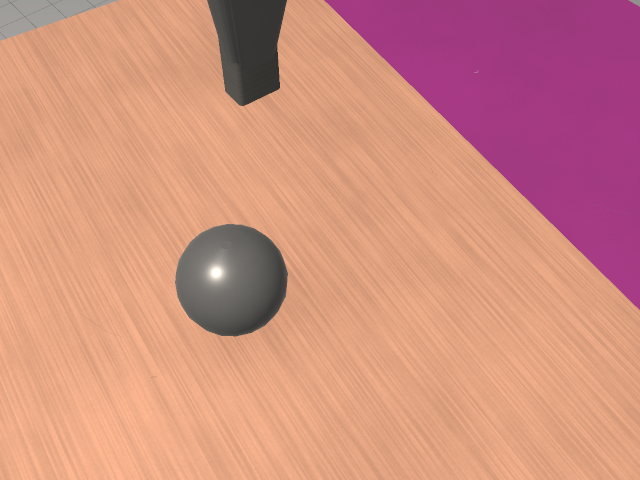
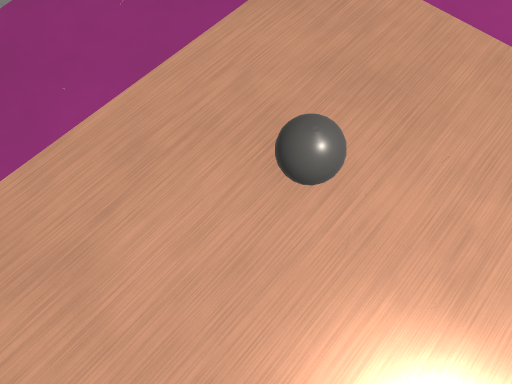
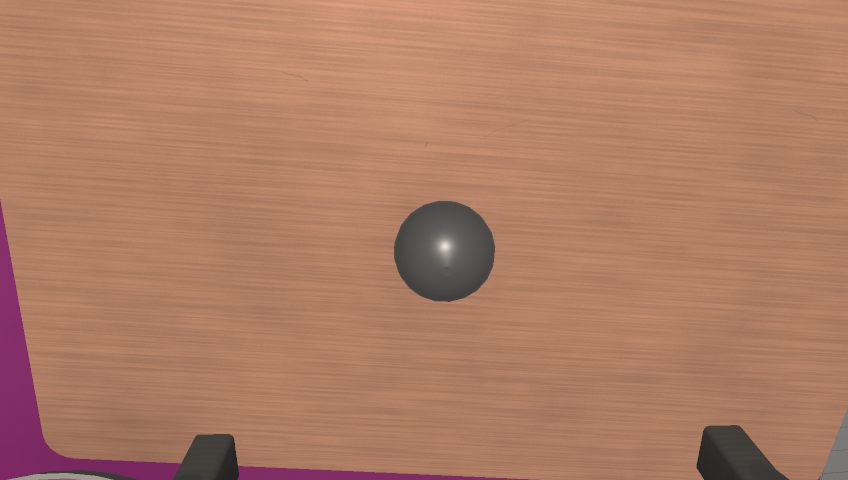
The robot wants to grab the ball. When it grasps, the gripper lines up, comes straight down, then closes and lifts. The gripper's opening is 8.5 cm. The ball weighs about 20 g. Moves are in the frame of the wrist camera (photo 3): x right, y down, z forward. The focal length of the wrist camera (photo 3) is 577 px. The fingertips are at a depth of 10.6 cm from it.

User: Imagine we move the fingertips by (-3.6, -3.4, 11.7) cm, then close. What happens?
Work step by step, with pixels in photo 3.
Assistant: Open fingertips: (242, 252) and (462, 249)
Their height above the table: 2.7 cm
Way in: a finger hits the ball at (466, 267).
Answer: A finger hits the ball on the way in.
